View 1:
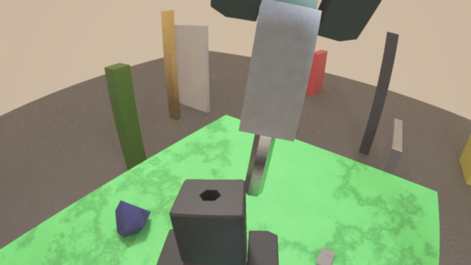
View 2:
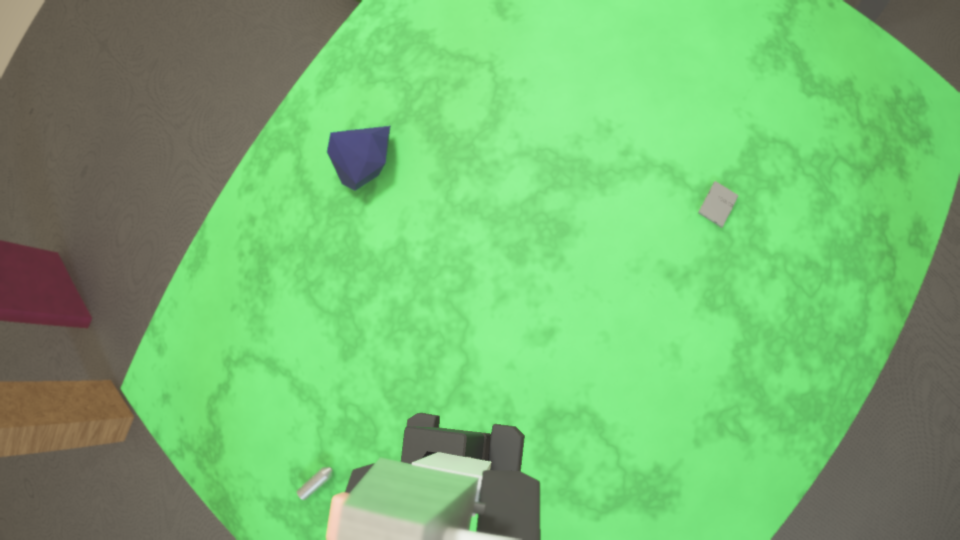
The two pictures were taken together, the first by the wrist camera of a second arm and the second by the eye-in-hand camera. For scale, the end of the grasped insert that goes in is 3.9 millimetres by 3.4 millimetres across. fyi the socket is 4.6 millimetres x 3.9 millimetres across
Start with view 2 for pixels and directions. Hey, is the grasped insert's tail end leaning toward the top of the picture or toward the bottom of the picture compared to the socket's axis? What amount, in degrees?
down, 4°
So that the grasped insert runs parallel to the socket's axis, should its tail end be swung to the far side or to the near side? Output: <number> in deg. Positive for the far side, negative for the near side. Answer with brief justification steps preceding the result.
Tip at (469, 465)
50 mm back along its center line: (421, 509)
If it were straight, that would be at (335, 489)
The difference has a component of 76.5 px to the near side
At about 8.2 px/mm, that's 76.5 / 8.2 = 9.3 mm
Its tail end leans asin(9.3 / 50) = 11° that way, so its tip points to the far side
Answer: 11
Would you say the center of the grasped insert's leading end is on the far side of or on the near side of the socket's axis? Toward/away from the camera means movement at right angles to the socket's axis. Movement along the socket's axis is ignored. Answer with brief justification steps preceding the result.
View 2: tip at (469, 465), socket at (430, 461)
View 1: tip at (252, 191), socket at (210, 195)
Let g be the gap along the axis, d the offset away from view 2's camera, and s the offset downward in view 2
s ≈ 2.3 mm
In view 2 it looks -7.6 mm out along the axis: 0.37 g + 0.93 d - 0.03 s = -7.6
In view 1 it looks -0.3 mm out along the axis: 0.83 g - 0.05 d - 0.56 s = -0.3
Solving: g = 0.7 mm, d = -8.4 mm
Answer: near side
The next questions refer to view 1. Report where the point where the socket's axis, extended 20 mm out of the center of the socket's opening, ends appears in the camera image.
(200, 97)
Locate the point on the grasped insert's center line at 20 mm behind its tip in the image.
(274, 93)
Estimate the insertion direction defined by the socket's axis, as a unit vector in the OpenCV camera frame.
[0.04, 0.94, 0.33]
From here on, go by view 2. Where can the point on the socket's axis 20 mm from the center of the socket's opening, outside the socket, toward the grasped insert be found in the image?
(388, 466)
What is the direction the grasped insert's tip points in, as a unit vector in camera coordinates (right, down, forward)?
[0.08, 0.30, 0.95]
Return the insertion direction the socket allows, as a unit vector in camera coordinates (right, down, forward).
[0.27, 0.32, 0.91]
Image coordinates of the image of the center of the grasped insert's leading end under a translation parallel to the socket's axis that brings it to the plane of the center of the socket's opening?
(470, 465)
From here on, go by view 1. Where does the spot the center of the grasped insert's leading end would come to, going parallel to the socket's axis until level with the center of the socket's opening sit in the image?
(252, 194)
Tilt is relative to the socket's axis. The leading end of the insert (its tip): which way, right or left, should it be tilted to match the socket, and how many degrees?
Right, 11°
